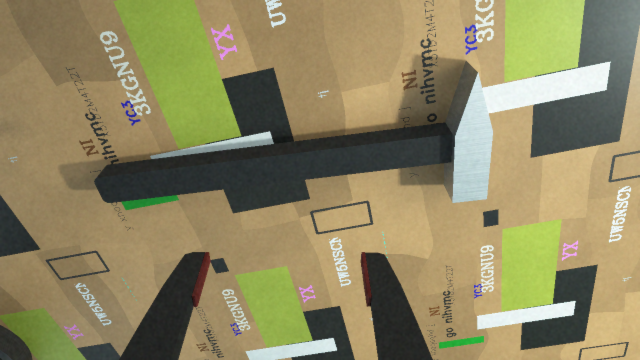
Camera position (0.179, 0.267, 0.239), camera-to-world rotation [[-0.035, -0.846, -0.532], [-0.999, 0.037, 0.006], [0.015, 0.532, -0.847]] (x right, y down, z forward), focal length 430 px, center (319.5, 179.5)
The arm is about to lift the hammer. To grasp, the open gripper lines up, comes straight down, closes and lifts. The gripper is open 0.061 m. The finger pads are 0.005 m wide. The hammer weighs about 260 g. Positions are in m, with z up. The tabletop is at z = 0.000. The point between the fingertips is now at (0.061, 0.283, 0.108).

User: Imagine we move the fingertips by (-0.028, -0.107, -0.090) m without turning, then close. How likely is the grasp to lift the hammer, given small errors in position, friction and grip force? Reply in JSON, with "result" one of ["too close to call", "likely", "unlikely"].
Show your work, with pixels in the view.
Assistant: Open fingertips: (420, 183) and (519, 184)
Their height above the table: 0.017 m
Way in: clear.
The fingers overlap it by 0.004 m from their tips.
Width at the pads: 0.021 m
Once gripped, the pads press on it about 10° from head-on.
Weight: about 260 g
Center of mass: (437, 148), 0.028 m horizontally from the middle of where it's gripped
The pads can hold that.
Answer: {"result": "likely"}

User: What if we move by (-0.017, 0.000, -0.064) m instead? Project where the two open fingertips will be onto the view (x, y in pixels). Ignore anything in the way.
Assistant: (238, 200) and (349, 200)

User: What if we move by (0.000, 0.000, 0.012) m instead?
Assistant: (203, 278) and (364, 278)

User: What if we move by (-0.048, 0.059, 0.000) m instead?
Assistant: (101, 339) and (233, 338)

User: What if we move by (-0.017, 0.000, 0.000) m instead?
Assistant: (216, 285) and (360, 286)

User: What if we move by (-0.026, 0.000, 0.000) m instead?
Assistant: (220, 301) and (359, 301)
